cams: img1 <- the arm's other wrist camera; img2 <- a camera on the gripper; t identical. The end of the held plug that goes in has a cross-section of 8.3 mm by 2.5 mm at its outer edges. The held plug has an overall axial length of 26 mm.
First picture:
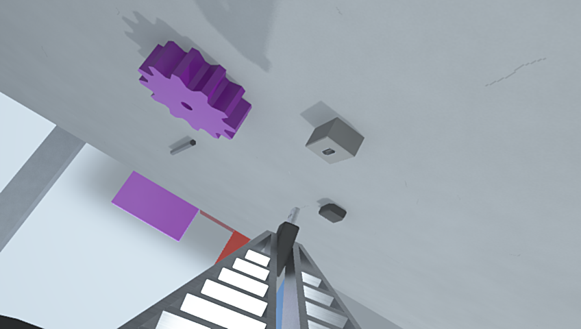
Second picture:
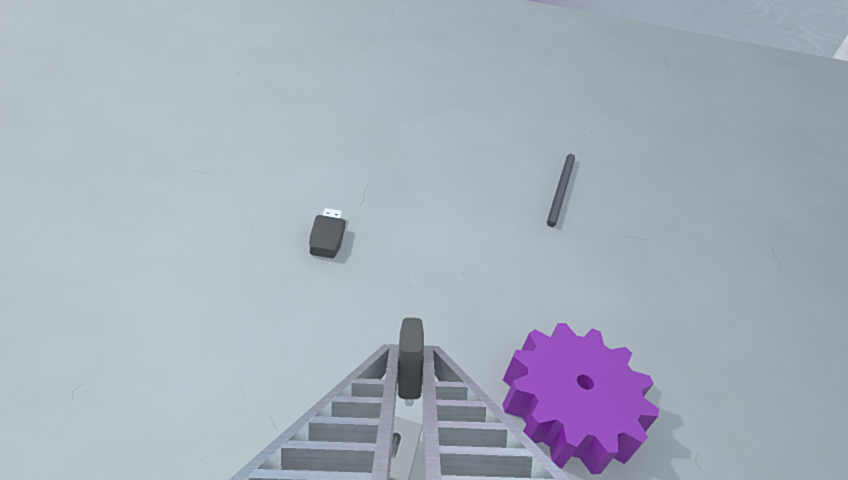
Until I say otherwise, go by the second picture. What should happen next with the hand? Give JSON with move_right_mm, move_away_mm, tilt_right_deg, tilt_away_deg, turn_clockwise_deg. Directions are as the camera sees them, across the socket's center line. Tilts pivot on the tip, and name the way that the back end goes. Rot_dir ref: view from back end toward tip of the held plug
{"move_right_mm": -0.2, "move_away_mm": -0.7, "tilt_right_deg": 7, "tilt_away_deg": 2, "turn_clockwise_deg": 12}
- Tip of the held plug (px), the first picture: (295, 209)
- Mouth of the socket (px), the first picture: (328, 151)
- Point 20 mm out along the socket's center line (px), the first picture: (305, 193)
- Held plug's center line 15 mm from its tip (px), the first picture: (281, 245)
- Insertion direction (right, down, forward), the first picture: [0.47, -0.82, 0.33]
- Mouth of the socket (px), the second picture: (393, 445)
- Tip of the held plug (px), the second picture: (409, 393)
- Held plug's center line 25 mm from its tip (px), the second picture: (411, 337)
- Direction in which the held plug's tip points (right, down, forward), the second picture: [-0.04, 0.72, 0.69]
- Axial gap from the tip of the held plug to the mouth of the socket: 27.5 mm
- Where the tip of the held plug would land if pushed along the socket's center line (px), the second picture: (395, 443)
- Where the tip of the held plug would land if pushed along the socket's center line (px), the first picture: (327, 151)
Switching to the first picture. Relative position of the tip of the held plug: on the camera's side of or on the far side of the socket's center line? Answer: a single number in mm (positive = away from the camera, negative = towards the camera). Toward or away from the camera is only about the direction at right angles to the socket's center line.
0.6
